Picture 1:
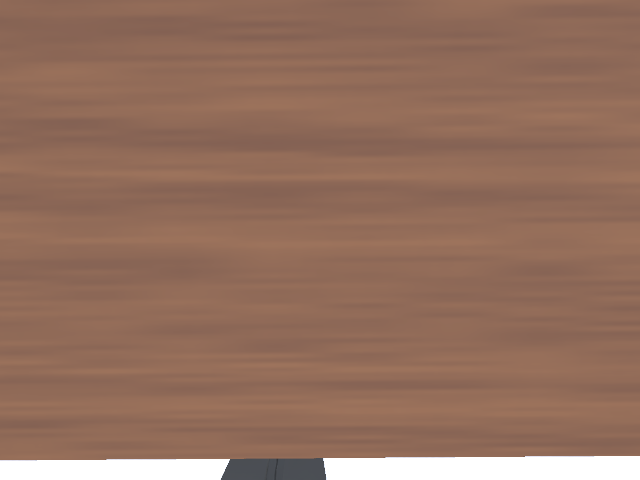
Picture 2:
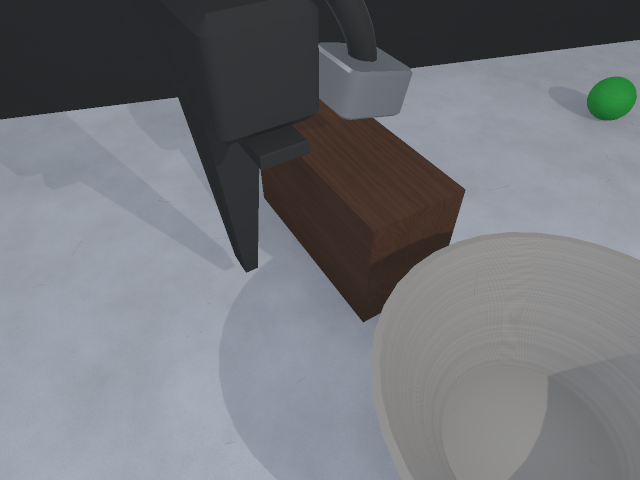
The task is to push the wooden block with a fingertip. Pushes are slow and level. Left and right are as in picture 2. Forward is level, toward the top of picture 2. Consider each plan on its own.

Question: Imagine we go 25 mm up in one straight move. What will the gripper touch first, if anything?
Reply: Nothing

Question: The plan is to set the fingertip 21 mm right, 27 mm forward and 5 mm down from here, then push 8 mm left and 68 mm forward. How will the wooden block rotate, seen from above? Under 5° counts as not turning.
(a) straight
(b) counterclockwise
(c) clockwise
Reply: c

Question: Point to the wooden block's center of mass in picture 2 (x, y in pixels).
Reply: (345, 194)
